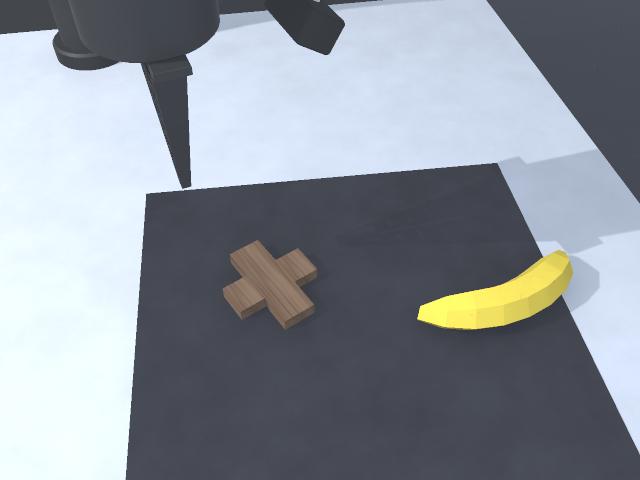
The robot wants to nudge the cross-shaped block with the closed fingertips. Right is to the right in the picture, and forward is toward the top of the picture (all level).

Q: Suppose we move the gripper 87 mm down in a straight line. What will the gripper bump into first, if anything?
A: Nothing
